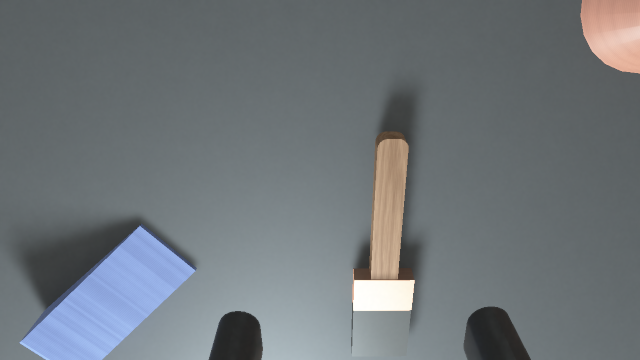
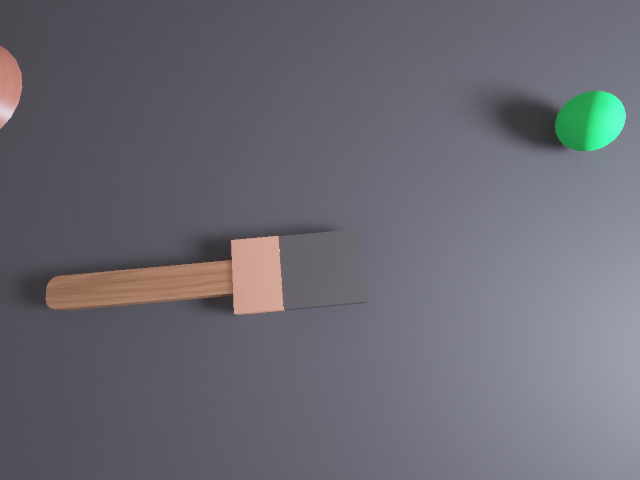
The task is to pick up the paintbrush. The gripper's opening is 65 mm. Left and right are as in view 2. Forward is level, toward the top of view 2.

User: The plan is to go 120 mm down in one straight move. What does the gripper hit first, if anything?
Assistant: Nothing
